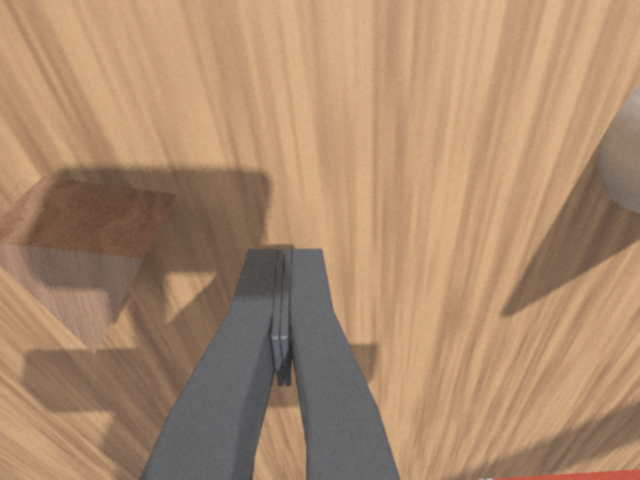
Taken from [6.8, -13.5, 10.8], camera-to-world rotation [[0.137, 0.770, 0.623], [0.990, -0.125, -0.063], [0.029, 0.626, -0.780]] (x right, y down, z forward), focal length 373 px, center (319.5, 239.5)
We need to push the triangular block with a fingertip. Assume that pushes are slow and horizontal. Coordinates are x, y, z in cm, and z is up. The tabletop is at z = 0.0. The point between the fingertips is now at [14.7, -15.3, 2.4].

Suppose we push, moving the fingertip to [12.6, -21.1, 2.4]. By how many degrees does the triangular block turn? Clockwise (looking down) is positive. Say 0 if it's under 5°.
-51

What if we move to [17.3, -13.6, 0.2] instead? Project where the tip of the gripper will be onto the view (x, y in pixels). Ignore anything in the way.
[345, 278]

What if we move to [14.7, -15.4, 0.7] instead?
[286, 241]

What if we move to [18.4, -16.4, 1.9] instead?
[279, 337]
